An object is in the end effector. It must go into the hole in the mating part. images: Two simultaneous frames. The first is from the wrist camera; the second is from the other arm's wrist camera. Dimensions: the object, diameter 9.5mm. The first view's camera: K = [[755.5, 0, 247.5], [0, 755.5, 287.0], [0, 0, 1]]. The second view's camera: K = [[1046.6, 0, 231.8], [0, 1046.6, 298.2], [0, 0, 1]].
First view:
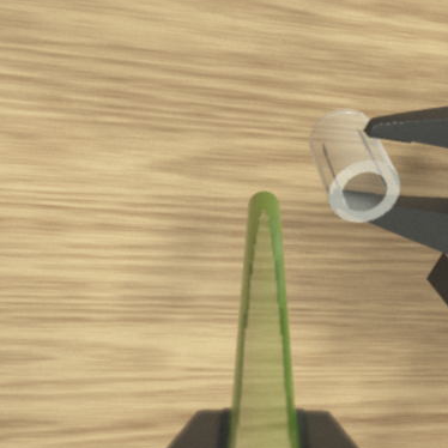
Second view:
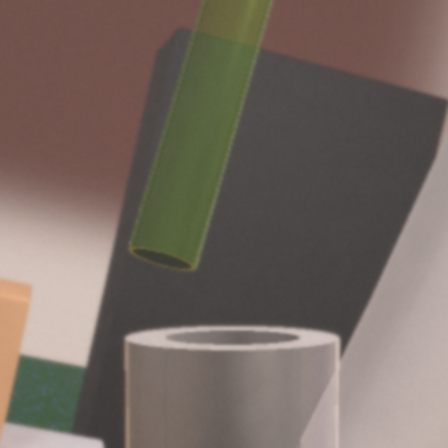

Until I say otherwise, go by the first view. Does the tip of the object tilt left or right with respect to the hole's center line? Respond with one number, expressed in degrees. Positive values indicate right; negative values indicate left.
1.0
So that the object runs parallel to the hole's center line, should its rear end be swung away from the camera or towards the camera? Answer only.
Away
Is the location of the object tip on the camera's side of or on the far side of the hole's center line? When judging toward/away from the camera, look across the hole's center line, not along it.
Camera's side
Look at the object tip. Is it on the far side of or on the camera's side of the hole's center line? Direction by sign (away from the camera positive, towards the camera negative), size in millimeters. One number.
-12.3
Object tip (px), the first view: (263, 206)
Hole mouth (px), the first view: (364, 192)
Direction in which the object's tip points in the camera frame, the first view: [0.02, -0.35, 0.94]
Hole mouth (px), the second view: (232, 337)
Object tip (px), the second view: (162, 258)
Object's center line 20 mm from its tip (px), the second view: (202, 122)
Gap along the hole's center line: 7.2 mm
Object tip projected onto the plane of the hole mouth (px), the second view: (162, 312)
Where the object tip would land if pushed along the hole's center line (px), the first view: (260, 193)
